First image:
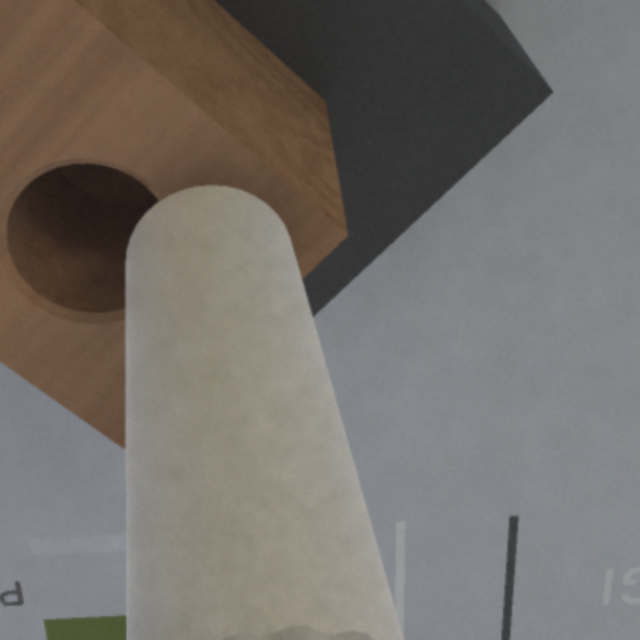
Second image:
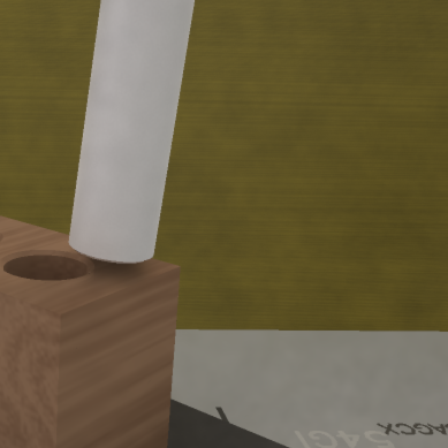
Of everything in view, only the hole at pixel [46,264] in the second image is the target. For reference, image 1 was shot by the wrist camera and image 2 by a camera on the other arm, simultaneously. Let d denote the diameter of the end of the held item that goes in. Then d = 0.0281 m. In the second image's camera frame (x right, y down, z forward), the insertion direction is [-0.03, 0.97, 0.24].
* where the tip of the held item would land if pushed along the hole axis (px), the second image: [109, 266]
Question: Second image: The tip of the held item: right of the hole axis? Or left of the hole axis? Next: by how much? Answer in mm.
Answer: 20.9 mm right
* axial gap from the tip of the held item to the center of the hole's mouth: 5.5 mm
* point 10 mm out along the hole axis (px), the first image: [81, 270]
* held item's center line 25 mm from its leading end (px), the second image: [121, 176]
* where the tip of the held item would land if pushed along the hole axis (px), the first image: [210, 245]
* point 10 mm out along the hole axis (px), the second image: [47, 235]
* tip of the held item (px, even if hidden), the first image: [209, 260]
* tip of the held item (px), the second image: [110, 250]
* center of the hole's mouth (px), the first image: [89, 244]
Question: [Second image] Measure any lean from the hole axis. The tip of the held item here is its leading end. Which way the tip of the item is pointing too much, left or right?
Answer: It points too much to the left.
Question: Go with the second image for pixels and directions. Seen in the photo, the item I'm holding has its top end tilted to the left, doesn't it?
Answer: No
